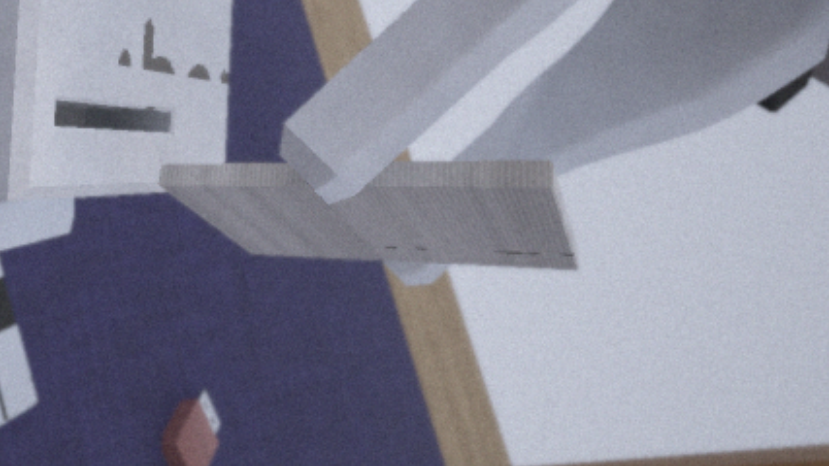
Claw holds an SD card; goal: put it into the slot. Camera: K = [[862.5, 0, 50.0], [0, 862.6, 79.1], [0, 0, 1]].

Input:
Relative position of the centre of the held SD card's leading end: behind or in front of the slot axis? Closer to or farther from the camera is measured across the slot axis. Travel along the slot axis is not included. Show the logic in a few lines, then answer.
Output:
Leading end at (209, 213), slot at (121, 118)
Gap along the axis ≈ 10.1 mm
Pushed straight in, it lands at (125, 204)
Its miss has a component of 10.0 px away from the viewer
Scale that way ≈ 4.65 px/mm
Offset = 10.0 / 4.65 = 2.2 mm
Answer: behind

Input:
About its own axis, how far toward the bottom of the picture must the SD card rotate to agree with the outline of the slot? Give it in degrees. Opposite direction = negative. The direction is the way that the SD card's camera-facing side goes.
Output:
20

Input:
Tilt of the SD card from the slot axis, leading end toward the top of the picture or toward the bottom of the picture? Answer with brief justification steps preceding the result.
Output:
Leading end at (209, 213)
30 mm back along its center line: (540, 221)
If it were straight, that would be at (539, 250)
The difference has a component of 28.9 px toward the top of the picture
At about 12.03 px/mm, that's 28.9 / 12.03 = 2.4 mm
Its tail end leans asin(2.4 / 30) = 5° that way, so its leading end points toward the bottom of the picture
Answer: down
